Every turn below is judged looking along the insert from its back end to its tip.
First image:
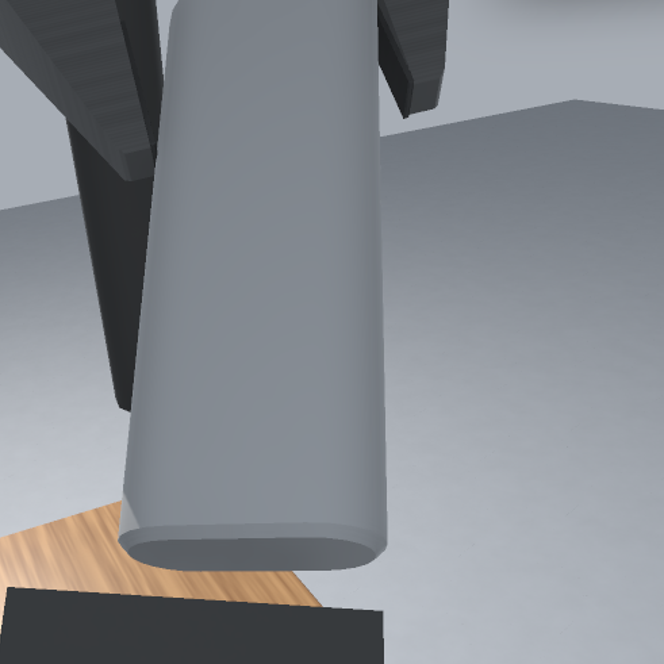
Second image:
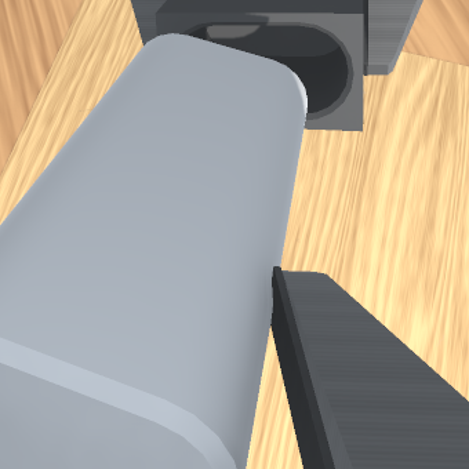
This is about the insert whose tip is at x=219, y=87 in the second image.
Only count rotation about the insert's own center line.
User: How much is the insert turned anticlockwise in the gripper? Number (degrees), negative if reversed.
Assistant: -10
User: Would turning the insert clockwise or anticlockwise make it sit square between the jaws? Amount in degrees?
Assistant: 10° anticlockwise
